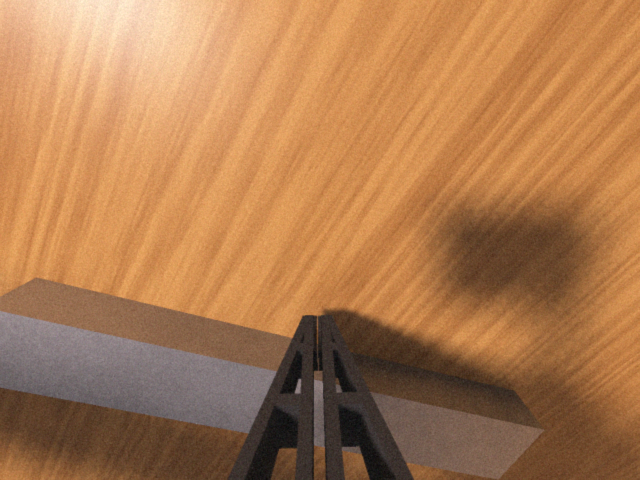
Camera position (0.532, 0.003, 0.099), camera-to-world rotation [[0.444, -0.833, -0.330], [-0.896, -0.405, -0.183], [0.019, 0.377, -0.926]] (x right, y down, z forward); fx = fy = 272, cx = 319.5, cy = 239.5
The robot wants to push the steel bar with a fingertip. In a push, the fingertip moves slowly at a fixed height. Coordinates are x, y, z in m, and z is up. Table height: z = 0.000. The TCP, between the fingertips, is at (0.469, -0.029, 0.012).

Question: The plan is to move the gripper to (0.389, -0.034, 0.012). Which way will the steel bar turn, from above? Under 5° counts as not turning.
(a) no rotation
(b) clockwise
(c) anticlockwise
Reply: c

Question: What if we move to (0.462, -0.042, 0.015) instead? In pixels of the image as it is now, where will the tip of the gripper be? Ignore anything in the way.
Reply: (339, 352)
